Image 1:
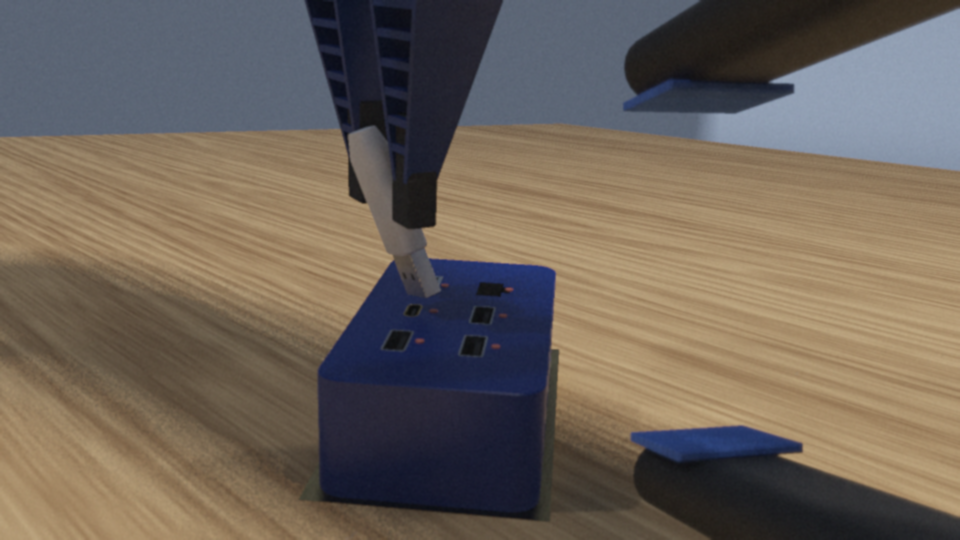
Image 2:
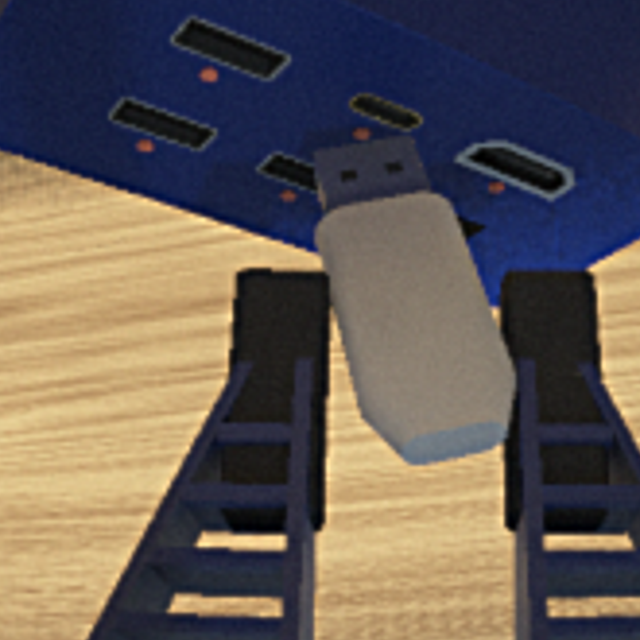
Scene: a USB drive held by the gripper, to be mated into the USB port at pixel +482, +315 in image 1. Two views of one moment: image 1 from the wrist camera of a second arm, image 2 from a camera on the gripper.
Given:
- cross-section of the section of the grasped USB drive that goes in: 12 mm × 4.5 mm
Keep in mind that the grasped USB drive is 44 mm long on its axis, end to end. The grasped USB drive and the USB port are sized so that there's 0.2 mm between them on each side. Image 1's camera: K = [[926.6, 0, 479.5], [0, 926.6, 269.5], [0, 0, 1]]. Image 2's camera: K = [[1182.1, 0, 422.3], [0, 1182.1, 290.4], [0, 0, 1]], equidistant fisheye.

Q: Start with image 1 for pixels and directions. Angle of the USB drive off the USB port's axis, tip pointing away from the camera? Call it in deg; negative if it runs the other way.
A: -4

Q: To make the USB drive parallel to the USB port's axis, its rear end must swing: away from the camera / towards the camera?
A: towards

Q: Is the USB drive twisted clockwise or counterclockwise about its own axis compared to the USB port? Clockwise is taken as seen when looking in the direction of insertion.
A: counterclockwise

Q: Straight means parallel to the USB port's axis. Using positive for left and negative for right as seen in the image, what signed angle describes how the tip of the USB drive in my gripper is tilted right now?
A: -22°

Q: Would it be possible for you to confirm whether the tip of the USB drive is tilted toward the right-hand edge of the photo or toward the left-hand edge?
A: It is tilted toward the right-hand edge.
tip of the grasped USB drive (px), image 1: (424, 293)
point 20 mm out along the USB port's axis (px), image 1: (485, 239)
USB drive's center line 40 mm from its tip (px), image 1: (366, 144)
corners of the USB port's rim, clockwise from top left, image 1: (475, 306), (494, 307), (489, 324), (470, 322)
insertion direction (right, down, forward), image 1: [-0.04, 0.95, 0.30]
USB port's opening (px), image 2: (308, 176)
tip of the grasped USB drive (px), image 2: (362, 156)
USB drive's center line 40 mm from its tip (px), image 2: (444, 415)
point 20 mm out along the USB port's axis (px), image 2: (301, 315)
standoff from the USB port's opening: 5.2 mm
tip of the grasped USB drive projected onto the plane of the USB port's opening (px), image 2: (364, 120)
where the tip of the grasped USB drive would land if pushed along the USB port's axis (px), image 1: (423, 312)

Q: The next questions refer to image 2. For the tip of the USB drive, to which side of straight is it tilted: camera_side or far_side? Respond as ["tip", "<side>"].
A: ["tip", "far_side"]

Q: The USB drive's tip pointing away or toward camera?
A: away

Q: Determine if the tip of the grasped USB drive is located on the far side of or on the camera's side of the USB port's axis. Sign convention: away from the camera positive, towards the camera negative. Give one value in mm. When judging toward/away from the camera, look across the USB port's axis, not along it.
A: -13.4

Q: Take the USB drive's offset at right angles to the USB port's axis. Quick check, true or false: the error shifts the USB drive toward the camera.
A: True
